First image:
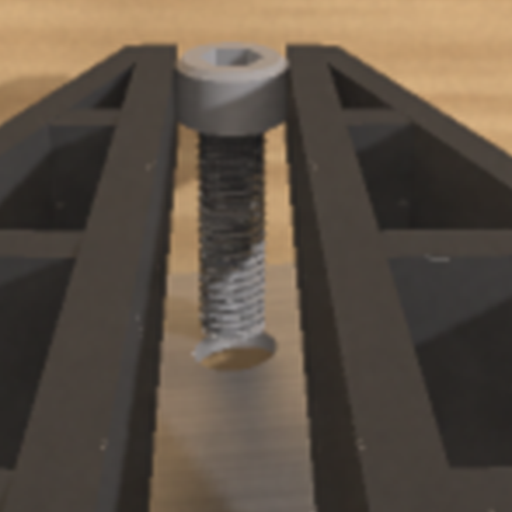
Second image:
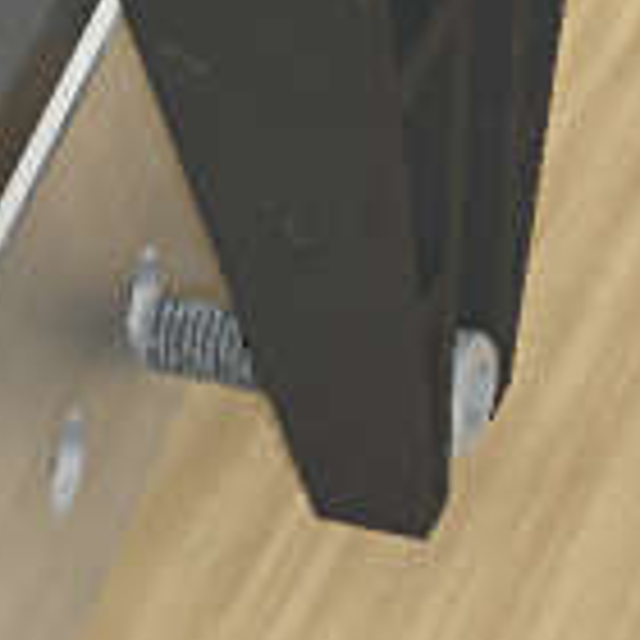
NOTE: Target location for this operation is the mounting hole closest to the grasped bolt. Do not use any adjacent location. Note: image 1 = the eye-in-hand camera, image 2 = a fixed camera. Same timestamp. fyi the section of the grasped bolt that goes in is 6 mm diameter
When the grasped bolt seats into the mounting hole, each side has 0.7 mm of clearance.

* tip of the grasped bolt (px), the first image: (232, 325)
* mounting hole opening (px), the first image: (235, 349)
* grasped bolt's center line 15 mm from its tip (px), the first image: (231, 170)
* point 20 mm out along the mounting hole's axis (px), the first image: (210, 135)
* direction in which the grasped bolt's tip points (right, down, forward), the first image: [0.00, 0.94, 0.33]
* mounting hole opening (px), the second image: (143, 296)
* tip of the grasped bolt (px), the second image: (153, 332)
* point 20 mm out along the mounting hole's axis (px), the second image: (410, 331)
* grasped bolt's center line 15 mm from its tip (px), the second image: (345, 370)
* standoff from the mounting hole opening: 0.4 mm
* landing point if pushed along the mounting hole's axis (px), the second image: (147, 331)
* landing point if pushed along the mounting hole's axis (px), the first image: (232, 330)

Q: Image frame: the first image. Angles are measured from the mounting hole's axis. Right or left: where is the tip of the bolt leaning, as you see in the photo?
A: left

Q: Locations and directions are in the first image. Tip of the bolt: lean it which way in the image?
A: Right

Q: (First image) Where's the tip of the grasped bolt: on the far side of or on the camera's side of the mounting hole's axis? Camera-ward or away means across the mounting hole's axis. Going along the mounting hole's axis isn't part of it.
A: far side

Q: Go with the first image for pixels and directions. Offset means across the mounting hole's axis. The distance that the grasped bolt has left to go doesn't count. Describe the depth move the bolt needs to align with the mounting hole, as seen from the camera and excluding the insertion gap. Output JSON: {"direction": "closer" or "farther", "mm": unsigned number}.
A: {"direction": "closer", "mm": 3.5}

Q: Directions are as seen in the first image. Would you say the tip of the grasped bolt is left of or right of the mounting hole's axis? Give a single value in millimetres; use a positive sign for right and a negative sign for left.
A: -0.1

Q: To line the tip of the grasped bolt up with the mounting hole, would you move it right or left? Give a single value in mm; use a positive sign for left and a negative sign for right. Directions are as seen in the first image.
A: -0.1
